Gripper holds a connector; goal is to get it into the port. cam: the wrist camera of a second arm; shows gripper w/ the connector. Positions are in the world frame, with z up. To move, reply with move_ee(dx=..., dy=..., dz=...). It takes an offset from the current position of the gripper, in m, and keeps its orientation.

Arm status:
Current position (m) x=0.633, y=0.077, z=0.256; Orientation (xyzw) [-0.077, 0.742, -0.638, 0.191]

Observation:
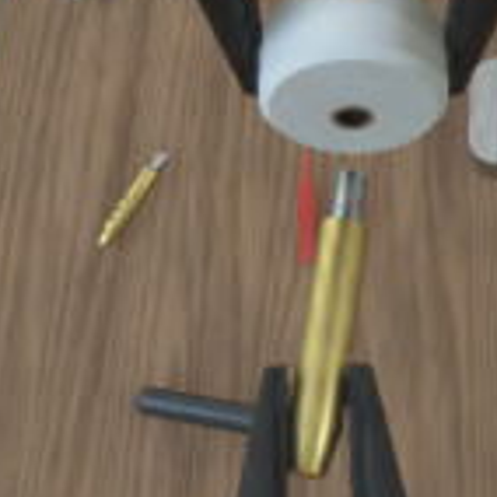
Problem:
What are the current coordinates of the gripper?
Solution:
x=0.633, y=0.077, z=0.256
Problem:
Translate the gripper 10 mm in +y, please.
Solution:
move_ee(dx=0.000, dy=0.010, dz=0.000)
